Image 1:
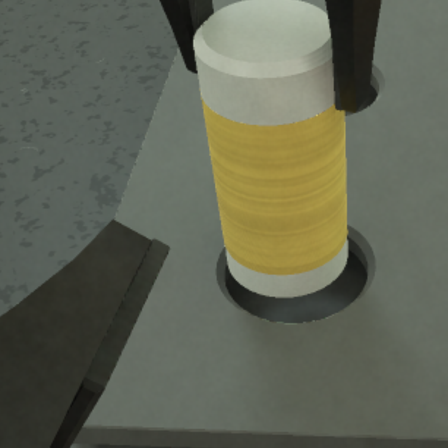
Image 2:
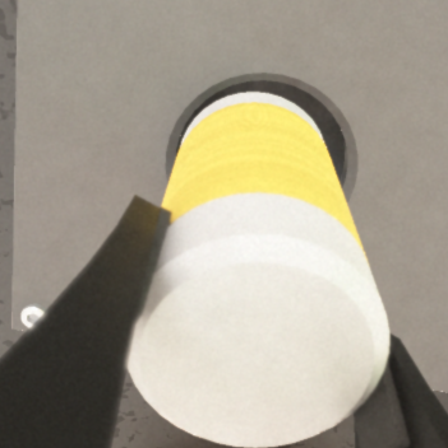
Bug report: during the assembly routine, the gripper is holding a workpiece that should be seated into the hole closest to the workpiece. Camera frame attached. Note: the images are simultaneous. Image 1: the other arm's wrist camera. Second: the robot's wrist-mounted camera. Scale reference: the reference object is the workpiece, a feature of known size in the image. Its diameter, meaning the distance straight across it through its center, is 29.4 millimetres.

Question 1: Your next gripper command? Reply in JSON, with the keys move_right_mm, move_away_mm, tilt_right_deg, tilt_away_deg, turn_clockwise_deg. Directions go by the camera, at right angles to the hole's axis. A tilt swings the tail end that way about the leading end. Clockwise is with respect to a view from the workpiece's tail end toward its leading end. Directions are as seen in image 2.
{"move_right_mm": 1.7, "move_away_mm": 1.8, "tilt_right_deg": 0, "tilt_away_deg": 0, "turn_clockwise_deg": 0}
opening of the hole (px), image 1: x=296, y=265
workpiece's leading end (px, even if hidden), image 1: x=288, y=260
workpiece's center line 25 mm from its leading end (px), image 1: x=280, y=179
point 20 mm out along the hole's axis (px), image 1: x=291, y=201
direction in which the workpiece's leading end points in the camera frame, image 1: [0.00, 0.69, 0.72]
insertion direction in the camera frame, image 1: [0.00, 0.70, 0.72]
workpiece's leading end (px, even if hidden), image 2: x=253, y=162
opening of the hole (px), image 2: x=262, y=169
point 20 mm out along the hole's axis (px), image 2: x=264, y=211
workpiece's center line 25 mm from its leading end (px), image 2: x=254, y=215
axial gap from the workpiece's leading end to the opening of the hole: 0 mm
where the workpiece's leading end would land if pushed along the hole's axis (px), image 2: x=253, y=161
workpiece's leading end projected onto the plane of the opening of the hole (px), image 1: x=288, y=261
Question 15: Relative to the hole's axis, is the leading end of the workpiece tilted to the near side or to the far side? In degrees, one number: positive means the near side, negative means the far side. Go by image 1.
0
